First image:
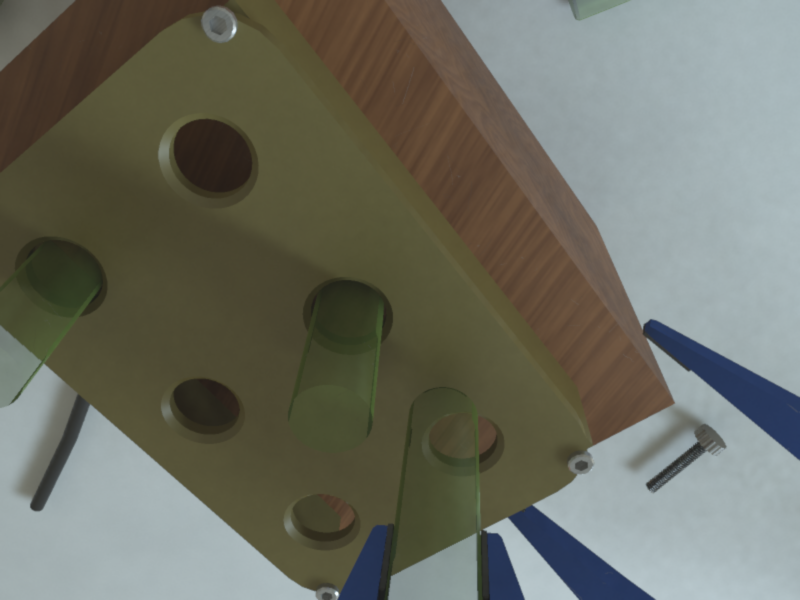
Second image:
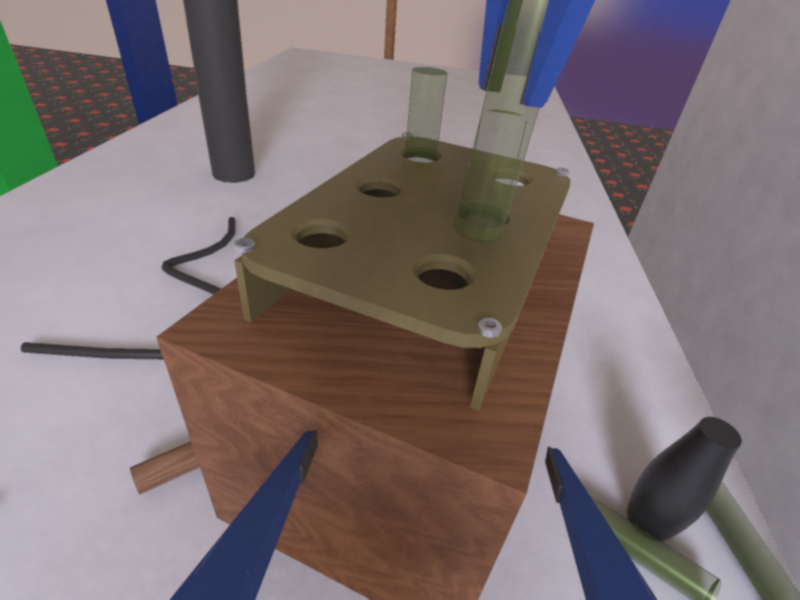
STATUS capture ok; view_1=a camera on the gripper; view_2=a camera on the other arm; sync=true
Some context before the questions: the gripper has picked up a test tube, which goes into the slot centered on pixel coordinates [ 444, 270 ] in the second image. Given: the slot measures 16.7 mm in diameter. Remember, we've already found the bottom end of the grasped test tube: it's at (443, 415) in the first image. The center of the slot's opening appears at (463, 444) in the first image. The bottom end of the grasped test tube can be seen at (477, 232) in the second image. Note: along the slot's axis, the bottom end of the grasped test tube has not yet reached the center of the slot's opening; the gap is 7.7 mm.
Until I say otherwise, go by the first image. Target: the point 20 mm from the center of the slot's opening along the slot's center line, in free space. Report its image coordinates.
(466, 504)
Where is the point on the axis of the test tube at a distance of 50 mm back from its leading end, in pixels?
(435, 571)
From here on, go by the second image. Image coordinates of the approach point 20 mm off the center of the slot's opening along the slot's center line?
(453, 212)
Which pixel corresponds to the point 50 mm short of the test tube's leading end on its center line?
(523, 59)
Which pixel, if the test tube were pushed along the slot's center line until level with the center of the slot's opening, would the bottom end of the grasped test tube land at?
(472, 253)
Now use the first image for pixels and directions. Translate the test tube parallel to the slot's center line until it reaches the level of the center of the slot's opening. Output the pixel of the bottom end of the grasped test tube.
(442, 394)
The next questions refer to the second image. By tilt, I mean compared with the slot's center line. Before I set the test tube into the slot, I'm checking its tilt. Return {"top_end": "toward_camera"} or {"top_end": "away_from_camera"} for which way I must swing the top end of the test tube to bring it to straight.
{"top_end": "toward_camera"}
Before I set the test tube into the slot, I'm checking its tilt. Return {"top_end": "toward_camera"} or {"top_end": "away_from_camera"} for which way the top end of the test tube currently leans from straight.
{"top_end": "away_from_camera"}
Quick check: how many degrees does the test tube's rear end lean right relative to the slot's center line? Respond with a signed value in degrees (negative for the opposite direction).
4
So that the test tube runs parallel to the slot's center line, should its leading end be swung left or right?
Right
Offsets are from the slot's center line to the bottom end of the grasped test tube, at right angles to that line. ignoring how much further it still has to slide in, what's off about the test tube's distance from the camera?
it's too far
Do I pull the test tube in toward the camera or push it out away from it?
Pull it in toward the camera, 13.4 mm.
